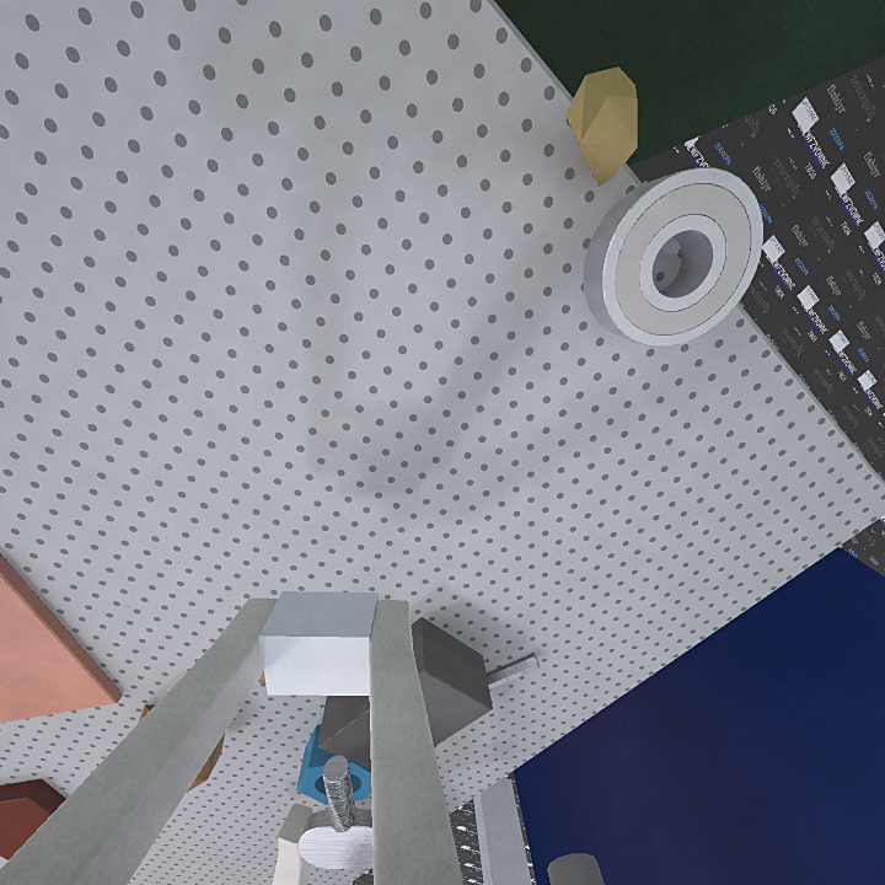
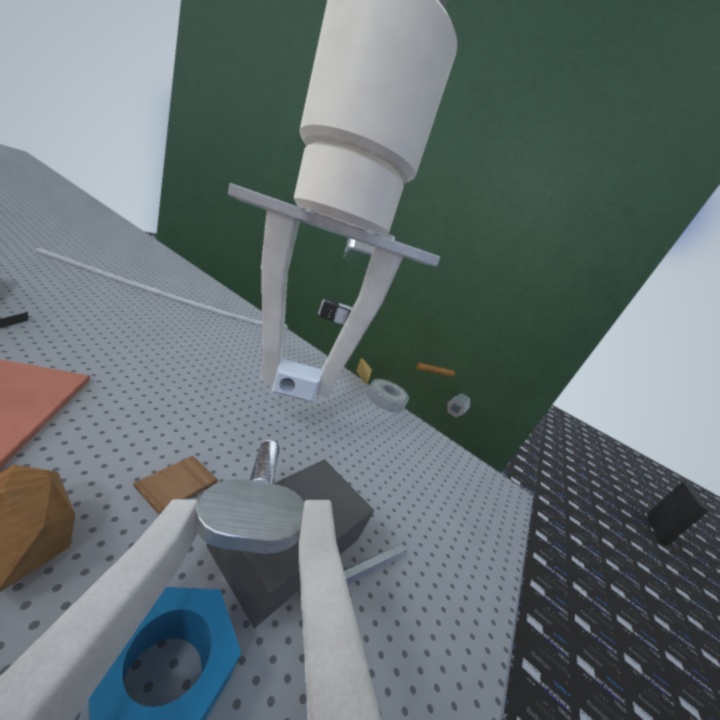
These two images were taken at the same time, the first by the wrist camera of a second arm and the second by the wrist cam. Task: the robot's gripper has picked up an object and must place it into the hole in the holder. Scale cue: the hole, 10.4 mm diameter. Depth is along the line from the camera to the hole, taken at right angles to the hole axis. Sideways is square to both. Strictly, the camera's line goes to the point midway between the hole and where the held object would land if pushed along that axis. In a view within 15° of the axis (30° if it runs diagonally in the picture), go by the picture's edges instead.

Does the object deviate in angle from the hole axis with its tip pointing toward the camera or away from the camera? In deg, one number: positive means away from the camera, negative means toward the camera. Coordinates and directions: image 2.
+2

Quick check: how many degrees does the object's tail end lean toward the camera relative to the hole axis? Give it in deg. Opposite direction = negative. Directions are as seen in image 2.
+2

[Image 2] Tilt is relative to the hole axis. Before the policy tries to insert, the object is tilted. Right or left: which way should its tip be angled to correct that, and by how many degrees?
Right, 3 degrees

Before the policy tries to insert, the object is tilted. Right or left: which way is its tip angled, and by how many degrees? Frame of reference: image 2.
Left, 3 degrees

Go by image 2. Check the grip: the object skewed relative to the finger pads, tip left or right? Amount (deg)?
4° left

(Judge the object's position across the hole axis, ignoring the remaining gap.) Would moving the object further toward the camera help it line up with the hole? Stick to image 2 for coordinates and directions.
Yes

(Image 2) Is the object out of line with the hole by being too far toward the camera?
No
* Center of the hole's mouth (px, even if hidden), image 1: (310, 673)
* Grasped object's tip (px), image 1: (335, 767)
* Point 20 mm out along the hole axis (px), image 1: (315, 719)
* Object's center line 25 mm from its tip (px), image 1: (342, 810)
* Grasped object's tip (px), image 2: (269, 447)
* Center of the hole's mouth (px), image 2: (287, 385)
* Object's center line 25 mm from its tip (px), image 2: (261, 480)
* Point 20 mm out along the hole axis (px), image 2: (282, 397)
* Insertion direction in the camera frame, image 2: [-0.06, -0.33, 0.94]
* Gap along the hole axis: 59 mm
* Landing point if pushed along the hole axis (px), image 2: (287, 398)
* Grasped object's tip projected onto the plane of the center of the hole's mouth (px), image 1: (325, 648)
